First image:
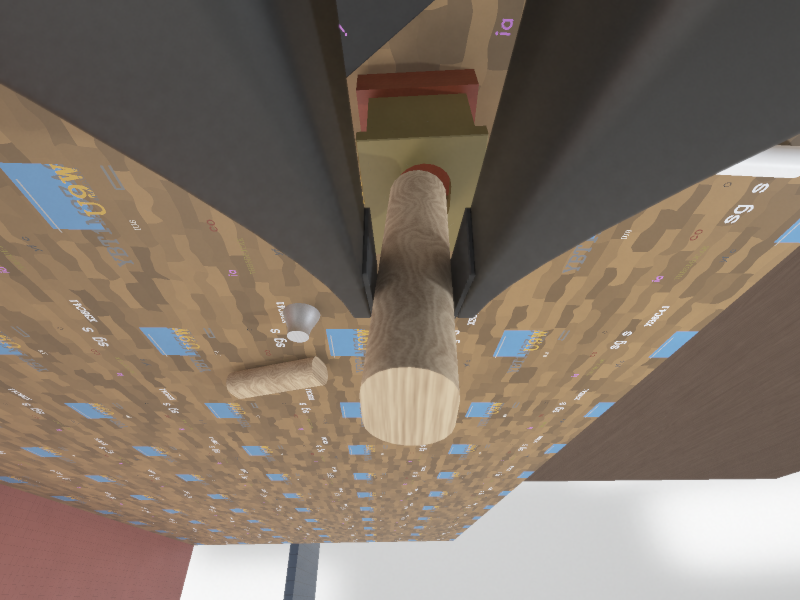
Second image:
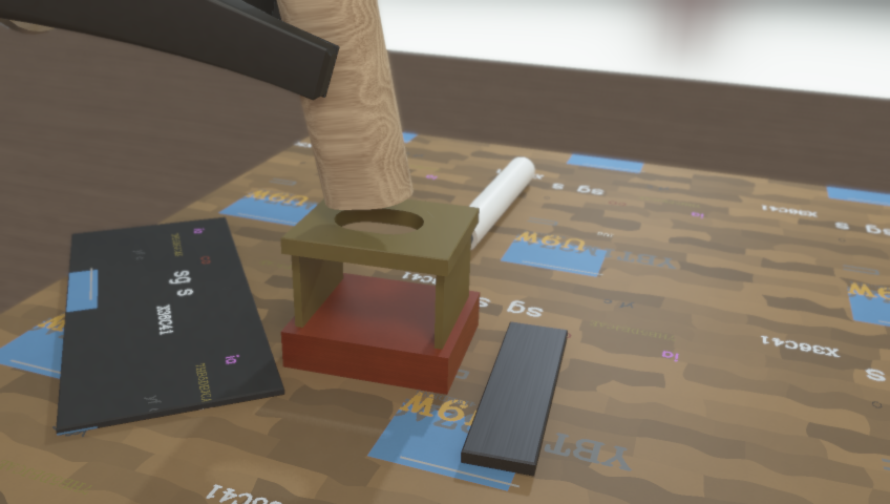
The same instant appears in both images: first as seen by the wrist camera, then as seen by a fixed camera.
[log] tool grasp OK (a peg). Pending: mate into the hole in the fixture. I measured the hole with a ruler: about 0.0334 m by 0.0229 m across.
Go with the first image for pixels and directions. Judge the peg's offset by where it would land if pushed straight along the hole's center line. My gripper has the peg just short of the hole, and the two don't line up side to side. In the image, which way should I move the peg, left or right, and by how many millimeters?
Right, 2.9 mm

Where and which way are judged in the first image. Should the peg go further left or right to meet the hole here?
right

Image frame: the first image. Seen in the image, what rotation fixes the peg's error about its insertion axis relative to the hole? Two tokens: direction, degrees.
anticlockwise 2

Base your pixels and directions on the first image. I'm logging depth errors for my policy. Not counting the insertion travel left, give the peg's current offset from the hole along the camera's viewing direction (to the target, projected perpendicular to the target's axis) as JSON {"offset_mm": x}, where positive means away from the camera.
{"offset_mm": -2.9}

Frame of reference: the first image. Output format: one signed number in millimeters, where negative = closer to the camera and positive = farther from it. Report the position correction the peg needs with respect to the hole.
2.9

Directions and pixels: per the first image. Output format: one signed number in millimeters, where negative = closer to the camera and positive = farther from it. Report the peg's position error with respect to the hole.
-2.9

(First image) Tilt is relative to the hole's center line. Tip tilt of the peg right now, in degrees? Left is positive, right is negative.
-3°

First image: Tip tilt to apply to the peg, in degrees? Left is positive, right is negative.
+3°

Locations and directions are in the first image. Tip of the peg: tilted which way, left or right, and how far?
3° to the right

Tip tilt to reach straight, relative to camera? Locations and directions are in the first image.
10° toward the camera.
